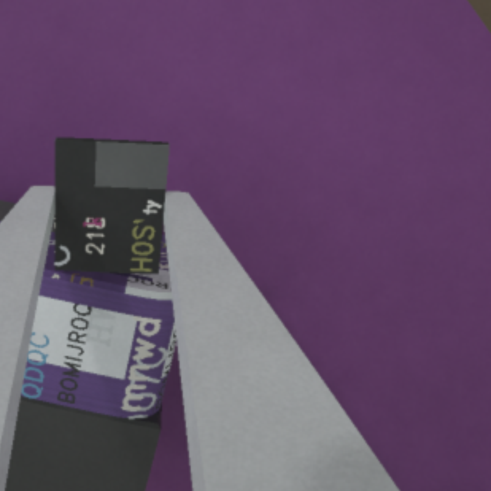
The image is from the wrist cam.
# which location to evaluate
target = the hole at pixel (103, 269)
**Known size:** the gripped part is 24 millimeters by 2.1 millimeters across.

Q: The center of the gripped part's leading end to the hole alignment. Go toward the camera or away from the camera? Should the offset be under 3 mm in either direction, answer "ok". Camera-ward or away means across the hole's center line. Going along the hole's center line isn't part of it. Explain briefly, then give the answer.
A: Leading end at (106, 270), hole at (103, 269)
Gap along the axis ≈ 3.5 mm
Pushed straight in, it lands at (104, 284)
Its miss has a component of 14.3 px toward the camera
Scale that way ≈ 1.29 px/mm
Offset = 14.3 / 1.29 = 11.1 mm
=> away

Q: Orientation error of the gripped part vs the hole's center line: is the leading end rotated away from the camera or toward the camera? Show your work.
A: If it were straight, the gripped part would be seen about 72° from end-on
It's seen about 58° from end-on
Its tail end leans 72 - 58 = 14° toward the camera, so its leading end points away from the camera
=> away

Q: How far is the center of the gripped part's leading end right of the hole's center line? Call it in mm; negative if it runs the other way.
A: 0.8

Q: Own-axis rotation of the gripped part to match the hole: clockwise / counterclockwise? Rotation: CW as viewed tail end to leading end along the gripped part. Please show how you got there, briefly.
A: Across its leading end, its midline runs from (55, 268) to (158, 272)
Matched to the hole, that would run from (56, 265) to (158, 275)
So it's rolled about 6° counterclockwise
=> clockwise

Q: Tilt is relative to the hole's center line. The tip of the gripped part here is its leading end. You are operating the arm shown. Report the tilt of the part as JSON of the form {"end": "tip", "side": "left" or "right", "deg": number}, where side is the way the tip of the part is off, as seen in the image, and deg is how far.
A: {"end": "tip", "side": "right", "deg": 7}

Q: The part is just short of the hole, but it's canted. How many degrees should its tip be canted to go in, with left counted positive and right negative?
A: +7°

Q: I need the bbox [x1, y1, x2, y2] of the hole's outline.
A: [54, 257, 152, 281]

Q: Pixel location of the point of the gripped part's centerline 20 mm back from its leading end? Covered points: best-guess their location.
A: (110, 192)

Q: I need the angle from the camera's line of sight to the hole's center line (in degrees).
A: 72

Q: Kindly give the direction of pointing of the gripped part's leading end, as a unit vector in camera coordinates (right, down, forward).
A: [-0.06, 0.90, 0.44]

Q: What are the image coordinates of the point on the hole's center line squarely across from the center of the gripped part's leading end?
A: (106, 256)

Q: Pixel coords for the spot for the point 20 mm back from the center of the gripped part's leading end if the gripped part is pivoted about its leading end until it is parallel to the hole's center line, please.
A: (123, 187)
